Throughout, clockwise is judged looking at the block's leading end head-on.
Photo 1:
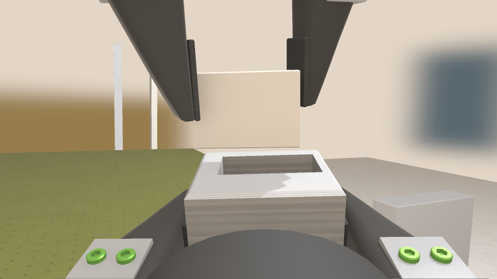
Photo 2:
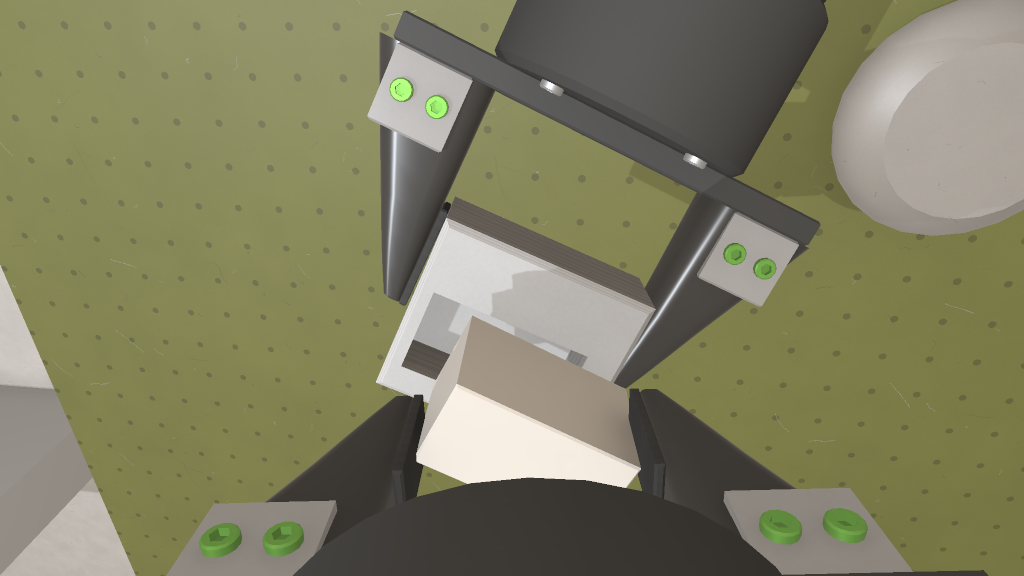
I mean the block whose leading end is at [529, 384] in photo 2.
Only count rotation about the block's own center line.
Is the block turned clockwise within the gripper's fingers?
no
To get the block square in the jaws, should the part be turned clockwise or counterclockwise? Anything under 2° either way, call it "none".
clockwise
